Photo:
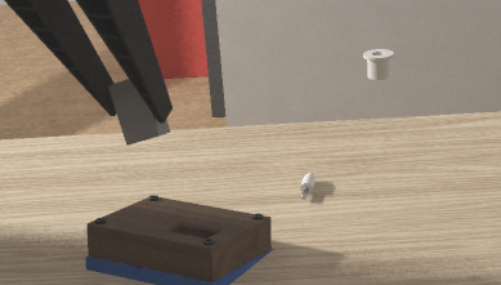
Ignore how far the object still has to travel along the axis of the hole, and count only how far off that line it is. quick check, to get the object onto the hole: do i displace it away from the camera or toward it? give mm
toward the camera, 14.2 mm
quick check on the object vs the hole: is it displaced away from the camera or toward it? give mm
away from the camera, 14.2 mm
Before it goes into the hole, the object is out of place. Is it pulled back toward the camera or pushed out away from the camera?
Pushed out
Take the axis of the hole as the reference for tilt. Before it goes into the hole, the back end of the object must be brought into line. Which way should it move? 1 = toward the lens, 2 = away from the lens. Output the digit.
1
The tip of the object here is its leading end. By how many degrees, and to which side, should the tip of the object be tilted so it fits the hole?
16° to the left
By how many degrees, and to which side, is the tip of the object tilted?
16° to the right
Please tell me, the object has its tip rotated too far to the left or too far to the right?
Too far to the right.
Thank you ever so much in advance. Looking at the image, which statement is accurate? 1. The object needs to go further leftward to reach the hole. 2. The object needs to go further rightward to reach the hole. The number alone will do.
2
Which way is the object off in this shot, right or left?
It's off to the left.
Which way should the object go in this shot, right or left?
It should go right.
